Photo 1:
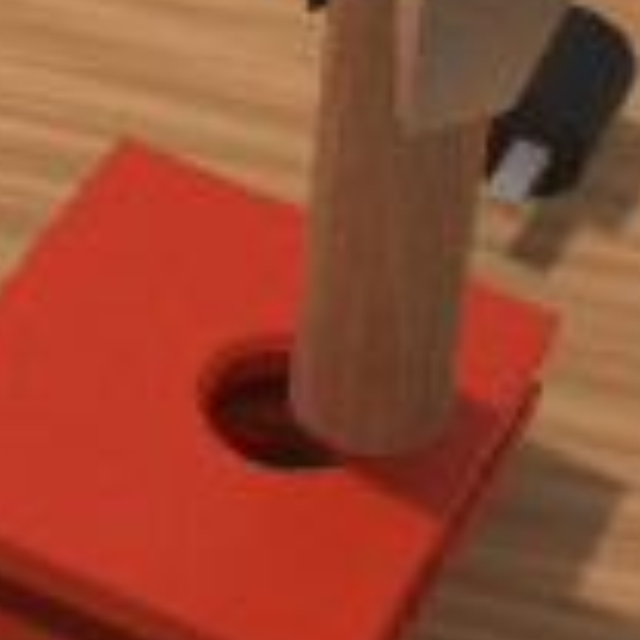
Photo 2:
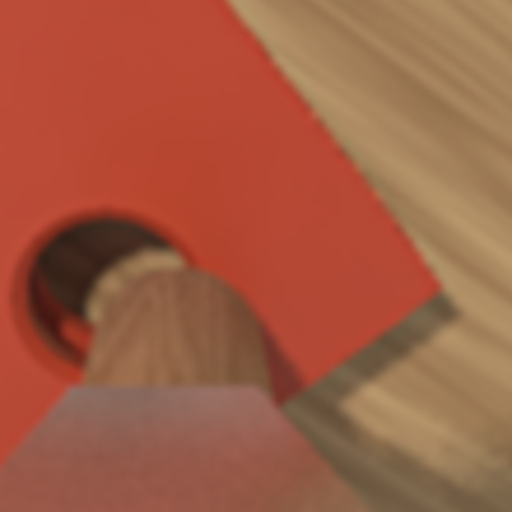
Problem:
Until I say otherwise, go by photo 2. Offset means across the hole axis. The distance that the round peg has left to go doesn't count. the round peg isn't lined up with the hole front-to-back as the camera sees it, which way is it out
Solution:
back, away from the camera

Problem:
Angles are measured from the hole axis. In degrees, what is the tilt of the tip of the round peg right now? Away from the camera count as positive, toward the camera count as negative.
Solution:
+5°

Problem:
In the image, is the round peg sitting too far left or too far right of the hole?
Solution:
Right
